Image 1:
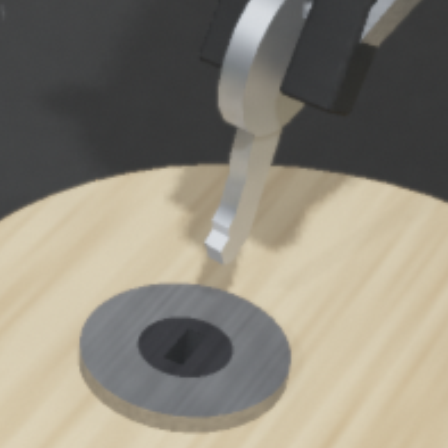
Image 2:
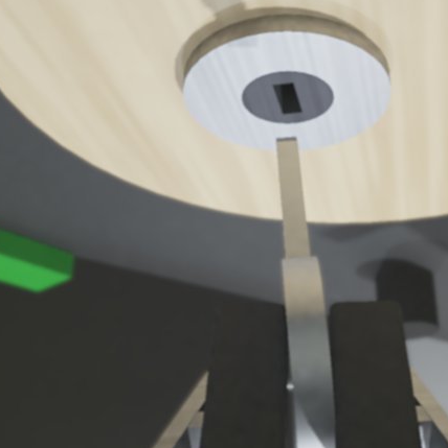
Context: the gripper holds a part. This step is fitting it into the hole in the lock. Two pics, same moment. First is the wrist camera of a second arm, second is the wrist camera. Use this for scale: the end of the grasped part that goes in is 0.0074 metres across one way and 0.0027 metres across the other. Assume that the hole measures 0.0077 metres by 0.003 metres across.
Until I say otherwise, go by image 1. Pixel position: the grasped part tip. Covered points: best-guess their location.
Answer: x=220, y=258
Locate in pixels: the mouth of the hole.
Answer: x=185, y=346
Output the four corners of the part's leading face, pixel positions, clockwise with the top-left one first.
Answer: x=208, y=256, x=217, y=251, x=232, y=260, x=224, y=265
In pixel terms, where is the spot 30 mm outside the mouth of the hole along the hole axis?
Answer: x=207, y=163
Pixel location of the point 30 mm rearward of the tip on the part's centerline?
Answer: x=281, y=56
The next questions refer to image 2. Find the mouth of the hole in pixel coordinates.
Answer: x=287, y=98
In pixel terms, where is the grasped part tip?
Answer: x=286, y=142
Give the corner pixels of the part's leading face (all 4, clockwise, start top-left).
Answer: x=275, y=137, x=296, y=136, x=296, y=147, x=276, y=148
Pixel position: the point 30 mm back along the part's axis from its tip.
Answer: x=306, y=353
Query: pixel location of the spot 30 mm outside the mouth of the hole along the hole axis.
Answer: x=292, y=295
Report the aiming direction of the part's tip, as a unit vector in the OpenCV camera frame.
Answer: [-0.10, -0.81, 0.57]
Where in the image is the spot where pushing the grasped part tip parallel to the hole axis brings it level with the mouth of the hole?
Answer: x=284, y=70
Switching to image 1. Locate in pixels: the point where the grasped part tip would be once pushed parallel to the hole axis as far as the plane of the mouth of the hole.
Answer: x=211, y=324
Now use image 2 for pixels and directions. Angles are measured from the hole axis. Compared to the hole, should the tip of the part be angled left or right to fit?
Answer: Right.
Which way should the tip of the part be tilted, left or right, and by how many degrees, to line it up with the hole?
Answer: Right, 3 degrees
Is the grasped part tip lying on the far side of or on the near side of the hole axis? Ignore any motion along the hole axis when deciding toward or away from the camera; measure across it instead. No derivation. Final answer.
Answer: near side
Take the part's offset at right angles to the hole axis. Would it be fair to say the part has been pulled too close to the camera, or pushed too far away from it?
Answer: pulled
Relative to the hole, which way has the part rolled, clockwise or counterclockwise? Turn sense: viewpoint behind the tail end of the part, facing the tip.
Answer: clockwise
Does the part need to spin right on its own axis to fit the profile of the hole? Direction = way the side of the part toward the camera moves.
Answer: no
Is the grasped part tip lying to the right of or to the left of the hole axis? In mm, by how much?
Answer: left, 0.4 mm
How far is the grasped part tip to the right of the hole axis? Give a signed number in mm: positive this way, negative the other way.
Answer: -0.4
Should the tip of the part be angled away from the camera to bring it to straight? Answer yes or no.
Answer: no
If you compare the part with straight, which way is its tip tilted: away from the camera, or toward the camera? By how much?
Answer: Away from the camera, 10 degrees
